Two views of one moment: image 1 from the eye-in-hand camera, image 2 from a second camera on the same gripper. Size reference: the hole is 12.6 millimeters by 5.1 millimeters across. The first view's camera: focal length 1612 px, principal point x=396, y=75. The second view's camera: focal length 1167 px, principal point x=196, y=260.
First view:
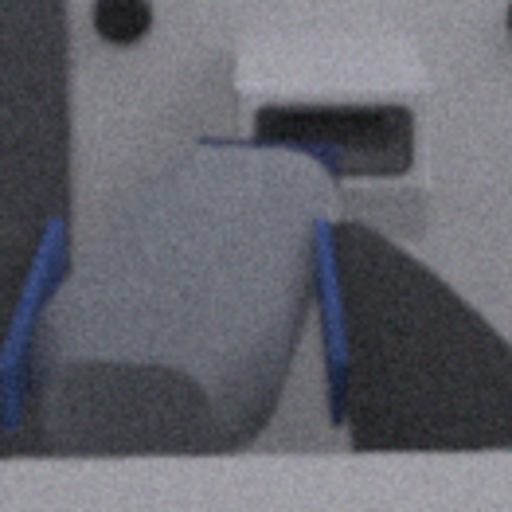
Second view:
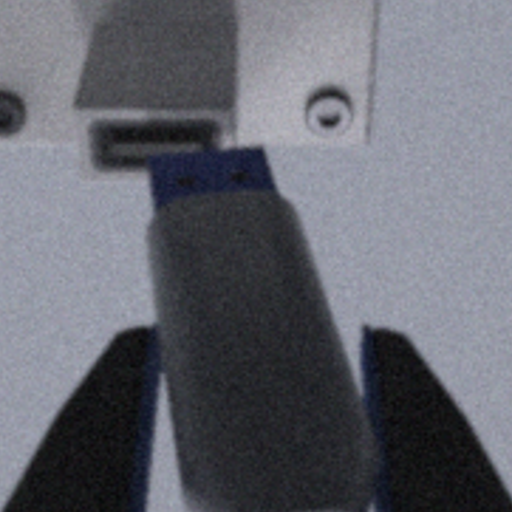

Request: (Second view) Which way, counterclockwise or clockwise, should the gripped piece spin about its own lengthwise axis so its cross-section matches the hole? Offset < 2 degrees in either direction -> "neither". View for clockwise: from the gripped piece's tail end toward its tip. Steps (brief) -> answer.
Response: Across its tip, its midline runs from x=148, y=172 to x=263, y=161
Matched to the hole, that would run from x=148, y=172 to x=263, y=161
So it's rolled about 0°
Answer: neither
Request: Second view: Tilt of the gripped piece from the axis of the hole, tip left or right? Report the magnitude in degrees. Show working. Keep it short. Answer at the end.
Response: Tip at x=206, y=167
30 mm back along its center line: x=253, y=362
If it were straight, that would be at x=191, y=360
The difference has a component of 62.1 px right
At about 12.16 px/mm, that's 62.1 / 12.16 = 5.1 mm
Its tail end leans asin(5.1 / 30) = 10° that way, so its tip points left
Answer: 10 degrees left
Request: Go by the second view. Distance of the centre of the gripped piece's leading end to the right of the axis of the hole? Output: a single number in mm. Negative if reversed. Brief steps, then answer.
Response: Tip at x=206, y=167, hole at x=155, y=146
Gap along the axis ≈ 5.2 mm
Pushed straight in, it lands at x=208, y=141
Its miss has a component of 51.9 px right
Scale that way ≈ 9.39 px/mm
Offset = 51.9 / 9.39 = 5.5 mm
Answer: +5.5
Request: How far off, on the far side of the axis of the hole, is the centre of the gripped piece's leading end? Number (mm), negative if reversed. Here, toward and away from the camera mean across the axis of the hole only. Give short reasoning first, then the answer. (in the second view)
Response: The second view: tip at x=206, y=167, hole at x=155, y=146
The first view: tip at x=269, y=165, hole at x=333, y=140
Let g be the gap along the axis, d the offset away from the second view's camera, and s the offset to the right in the second view
s ≈ 5.5 mm
In the second view it looks 1.3 mm out along the axis: 0.52 g + 0.85 d - 0.04 s = 1.3
In the first view it looks 1.1 mm out along the axis: 0.29 g - 0.91 d - 0.3 s = 1.1
Solving: g = 5.2 mm, d = -1.4 mm
Answer: -1.4
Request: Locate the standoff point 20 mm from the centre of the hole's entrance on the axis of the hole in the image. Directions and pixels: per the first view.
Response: x=347, y=216
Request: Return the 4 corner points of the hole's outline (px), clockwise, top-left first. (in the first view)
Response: x=261, y=112, x=406, y=112, x=404, y=168, x=261, y=168
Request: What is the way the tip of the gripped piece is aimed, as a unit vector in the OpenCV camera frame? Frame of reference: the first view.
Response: [0.08, -0.23, 0.97]
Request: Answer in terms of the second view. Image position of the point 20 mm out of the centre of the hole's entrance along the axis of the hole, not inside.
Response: x=138, y=256
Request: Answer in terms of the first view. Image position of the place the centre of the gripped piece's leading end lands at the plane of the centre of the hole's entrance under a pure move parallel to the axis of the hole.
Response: x=268, y=147
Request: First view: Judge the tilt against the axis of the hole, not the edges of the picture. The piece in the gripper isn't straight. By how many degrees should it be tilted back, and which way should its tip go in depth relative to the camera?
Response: 2°, tip toward the camera
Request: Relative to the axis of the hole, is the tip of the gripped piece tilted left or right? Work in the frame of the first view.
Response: right
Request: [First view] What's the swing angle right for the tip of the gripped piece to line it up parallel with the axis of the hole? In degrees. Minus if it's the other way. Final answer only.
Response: -10
